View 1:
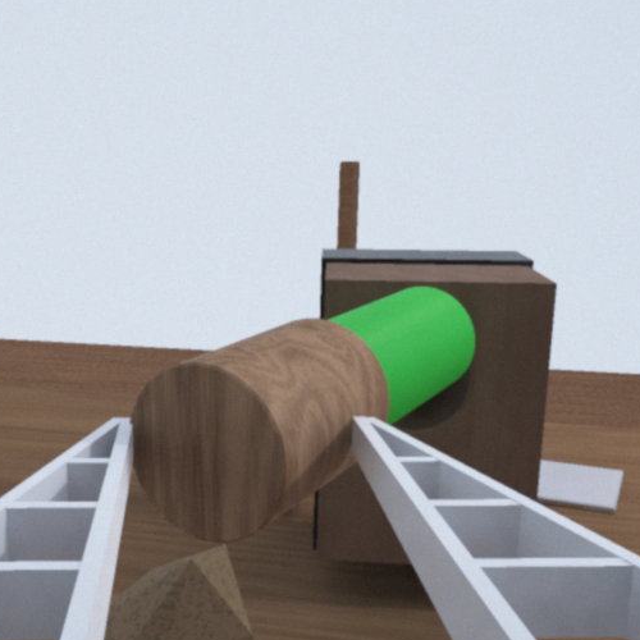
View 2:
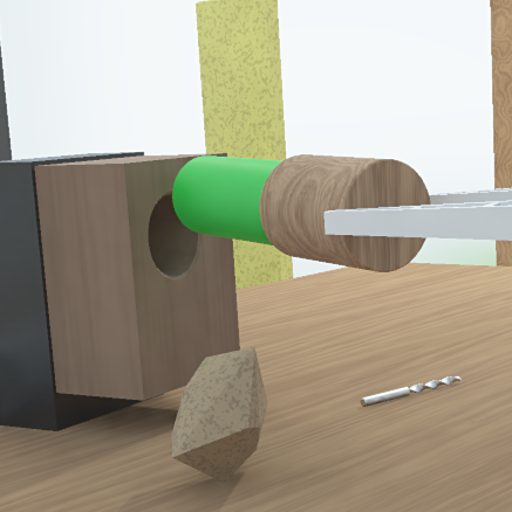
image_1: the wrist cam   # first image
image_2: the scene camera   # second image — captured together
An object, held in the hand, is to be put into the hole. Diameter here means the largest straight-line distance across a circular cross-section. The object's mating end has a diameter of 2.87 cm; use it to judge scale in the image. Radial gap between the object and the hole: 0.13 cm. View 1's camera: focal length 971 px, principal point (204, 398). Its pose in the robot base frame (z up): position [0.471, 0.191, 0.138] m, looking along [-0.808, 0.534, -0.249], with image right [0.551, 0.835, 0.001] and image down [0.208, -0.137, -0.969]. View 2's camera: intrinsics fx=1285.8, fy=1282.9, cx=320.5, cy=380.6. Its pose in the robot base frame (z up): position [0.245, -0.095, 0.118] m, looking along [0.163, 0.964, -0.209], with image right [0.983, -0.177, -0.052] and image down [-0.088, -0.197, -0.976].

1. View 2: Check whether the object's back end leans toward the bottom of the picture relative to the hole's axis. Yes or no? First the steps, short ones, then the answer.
Tip at (207, 195)
50 mm back along its center line: (279, 203)
If it were straight, that would be at (323, 193)
The difference has a component of 10.5 px toward the bottom of the picture
At about 2.94 px/mm, that's 10.5 / 2.94 = 3.6 mm
Its back end leans asin(3.6 / 50) = 4° that way, so its tip points toward the top of the picture
=> Yes
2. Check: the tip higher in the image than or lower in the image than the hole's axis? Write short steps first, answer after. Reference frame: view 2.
Tip at (207, 195), hole at (175, 235)
Gap along the axis ≈ 15.8 mm
Pushed straight in, it lands at (172, 195)
Its miss has a component of 40.0 px toward the top of the picture
Scale that way ≈ 2.67 px/mm
Offset = 40.0 / 2.67 = 15.0 mm
=> Higher
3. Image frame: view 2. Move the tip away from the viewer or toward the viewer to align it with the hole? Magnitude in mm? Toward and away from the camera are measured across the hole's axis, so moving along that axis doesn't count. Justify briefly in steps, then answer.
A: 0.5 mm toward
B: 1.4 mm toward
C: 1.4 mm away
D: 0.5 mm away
View 2: tip at (207, 195), hole at (175, 235)
View 1: tip at (422, 338), hole at (415, 379)
Let g be the gap along the axis, d the offset away from view 2's camera, and s the offset downward in view 2
s ≈ -15.0 mm
In view 2 it looks 11.5 mm out along the axis: 0.8 g + 0.6 d + 0.01 s = 11.5
In view 1 it looks 5.5 mm across the axis (right is positive): 0.89 d - 0.45 s = 5.5
Solving: g = 15.6 mm, d = -1.4 mm
=> C
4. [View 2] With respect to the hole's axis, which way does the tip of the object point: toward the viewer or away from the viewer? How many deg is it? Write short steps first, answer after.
If it were straight, the object would be seen about 54° from end-on
It's seen about 29° from end-on
Its back end leans 54 - 29 = 25° toward the viewer, so its tip points away from the viewer
=> 25° away
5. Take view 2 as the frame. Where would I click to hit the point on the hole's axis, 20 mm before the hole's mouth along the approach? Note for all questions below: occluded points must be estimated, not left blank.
(219, 235)
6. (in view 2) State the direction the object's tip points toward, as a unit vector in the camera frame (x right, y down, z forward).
[-0.56, -0.17, 0.81]
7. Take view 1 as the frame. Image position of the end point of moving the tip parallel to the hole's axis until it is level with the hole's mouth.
(418, 328)
